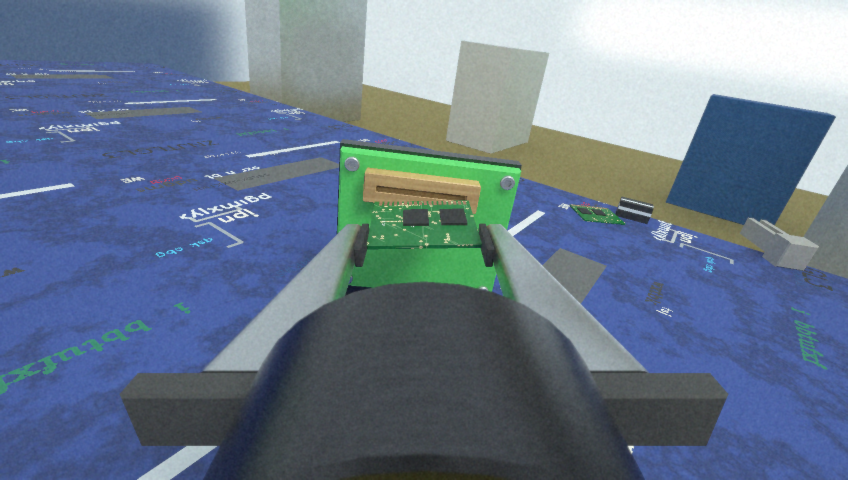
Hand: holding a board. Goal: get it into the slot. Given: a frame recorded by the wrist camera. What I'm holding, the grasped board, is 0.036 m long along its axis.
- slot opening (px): (421, 194)
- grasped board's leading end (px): (421, 202)
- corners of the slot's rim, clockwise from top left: (376, 185), (467, 196), (465, 202), (375, 191)
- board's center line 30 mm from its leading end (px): (424, 238)
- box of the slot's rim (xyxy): [375, 185, 467, 202]
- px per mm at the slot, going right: 2.3
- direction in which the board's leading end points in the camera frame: [-0.03, -0.49, 0.87]
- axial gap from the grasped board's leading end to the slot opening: 10.7 mm
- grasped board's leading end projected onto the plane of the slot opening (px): (421, 193)
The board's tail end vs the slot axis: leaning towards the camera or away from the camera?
away
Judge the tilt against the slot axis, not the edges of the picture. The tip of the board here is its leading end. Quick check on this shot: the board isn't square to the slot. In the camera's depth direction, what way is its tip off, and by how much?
Toward the camera, 3°
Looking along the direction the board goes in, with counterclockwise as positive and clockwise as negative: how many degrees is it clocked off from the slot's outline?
7°
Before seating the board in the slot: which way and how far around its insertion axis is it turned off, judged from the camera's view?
counterclockwise 7°
